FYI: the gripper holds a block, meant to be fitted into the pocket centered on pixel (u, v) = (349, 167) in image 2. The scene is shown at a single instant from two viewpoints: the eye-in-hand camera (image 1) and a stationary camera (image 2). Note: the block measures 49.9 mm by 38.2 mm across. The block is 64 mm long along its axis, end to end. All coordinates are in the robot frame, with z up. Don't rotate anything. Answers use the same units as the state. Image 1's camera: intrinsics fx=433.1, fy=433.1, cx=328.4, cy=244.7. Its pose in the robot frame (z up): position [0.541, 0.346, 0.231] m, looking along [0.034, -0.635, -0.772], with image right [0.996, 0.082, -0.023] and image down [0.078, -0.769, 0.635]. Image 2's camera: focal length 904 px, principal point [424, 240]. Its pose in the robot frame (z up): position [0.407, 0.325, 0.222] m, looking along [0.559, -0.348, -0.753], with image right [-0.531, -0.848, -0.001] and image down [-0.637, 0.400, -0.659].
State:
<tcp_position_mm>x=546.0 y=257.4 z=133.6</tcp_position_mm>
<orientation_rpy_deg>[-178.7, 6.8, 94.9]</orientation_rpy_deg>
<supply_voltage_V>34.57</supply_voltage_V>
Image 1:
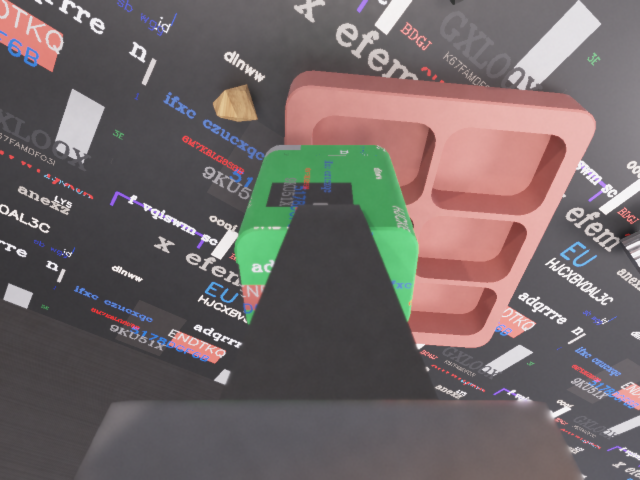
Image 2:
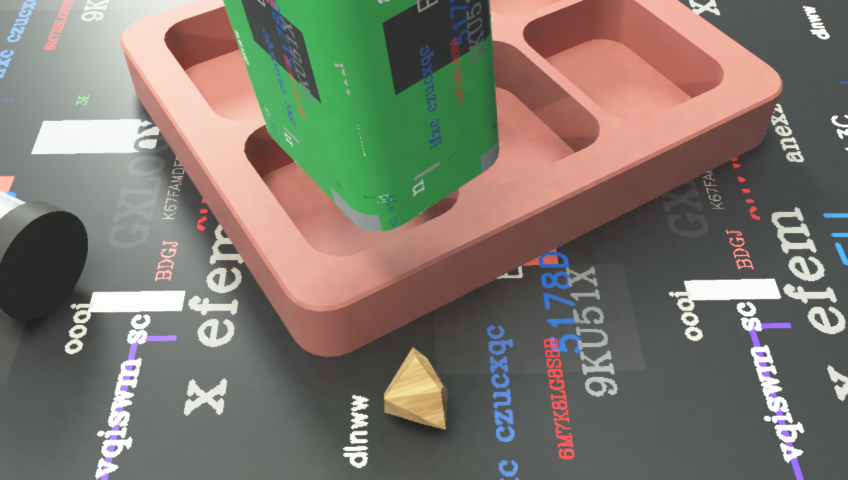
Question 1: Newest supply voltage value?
34.57 V
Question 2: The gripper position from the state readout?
x=546.0 y=257.4 z=133.6
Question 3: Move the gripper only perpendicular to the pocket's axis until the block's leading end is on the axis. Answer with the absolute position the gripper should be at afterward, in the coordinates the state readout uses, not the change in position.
x=565.0 y=256.9 z=133.6
